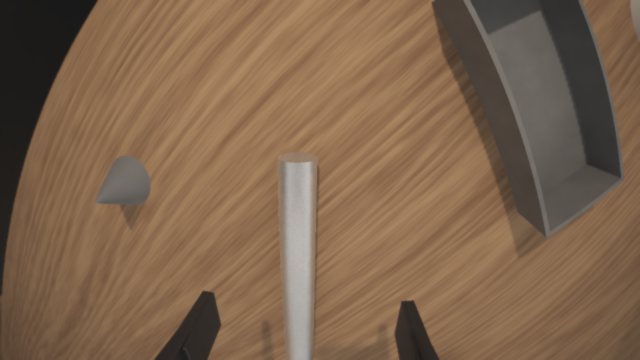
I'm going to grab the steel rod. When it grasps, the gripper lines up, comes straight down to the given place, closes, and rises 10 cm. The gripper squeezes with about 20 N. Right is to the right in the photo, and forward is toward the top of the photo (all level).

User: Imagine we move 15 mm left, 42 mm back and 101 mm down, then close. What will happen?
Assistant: It's held firmly, and lifts cleanly.

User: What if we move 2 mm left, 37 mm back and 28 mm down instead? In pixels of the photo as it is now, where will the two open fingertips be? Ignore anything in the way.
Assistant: [238, 321] and [379, 328]

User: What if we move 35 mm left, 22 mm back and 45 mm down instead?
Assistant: [195, 283] and [327, 294]
